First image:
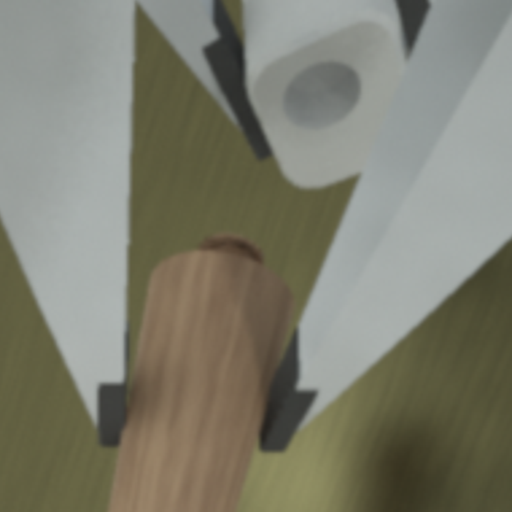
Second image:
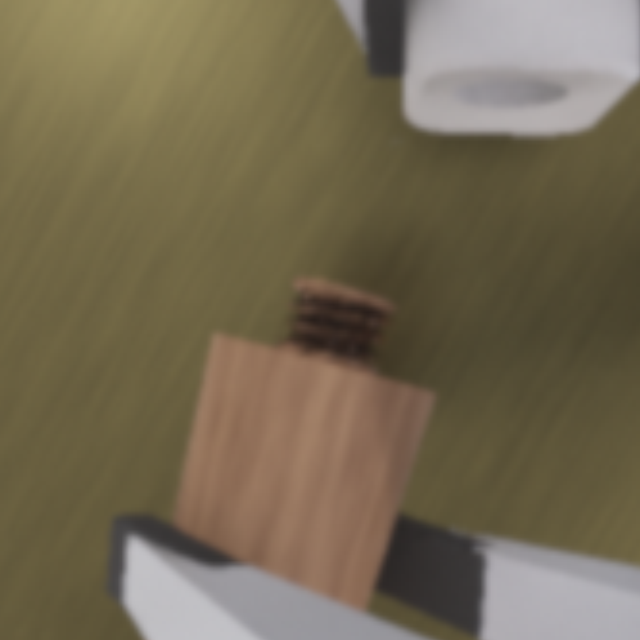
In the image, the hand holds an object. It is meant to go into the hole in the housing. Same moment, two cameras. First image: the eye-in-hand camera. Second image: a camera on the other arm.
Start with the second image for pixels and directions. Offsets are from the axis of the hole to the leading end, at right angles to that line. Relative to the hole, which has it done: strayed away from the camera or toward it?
away

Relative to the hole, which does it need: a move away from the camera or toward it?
toward

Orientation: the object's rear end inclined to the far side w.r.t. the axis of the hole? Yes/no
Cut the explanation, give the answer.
No

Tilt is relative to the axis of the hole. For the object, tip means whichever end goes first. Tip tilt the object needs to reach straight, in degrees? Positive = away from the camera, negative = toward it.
-2°
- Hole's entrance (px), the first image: x=321, y=97
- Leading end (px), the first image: x=231, y=253
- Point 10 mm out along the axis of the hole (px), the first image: x=324, y=133
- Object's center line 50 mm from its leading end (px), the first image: x=183, y=458
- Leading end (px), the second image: x=345, y=291
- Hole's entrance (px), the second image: x=510, y=94
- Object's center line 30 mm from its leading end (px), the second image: x=290, y=494
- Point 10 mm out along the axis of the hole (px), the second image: x=510, y=162
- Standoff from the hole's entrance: 28.7 mm
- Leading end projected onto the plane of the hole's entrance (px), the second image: x=347, y=97
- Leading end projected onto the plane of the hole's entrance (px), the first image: x=227, y=152

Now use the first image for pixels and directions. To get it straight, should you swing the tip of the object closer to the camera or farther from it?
farther
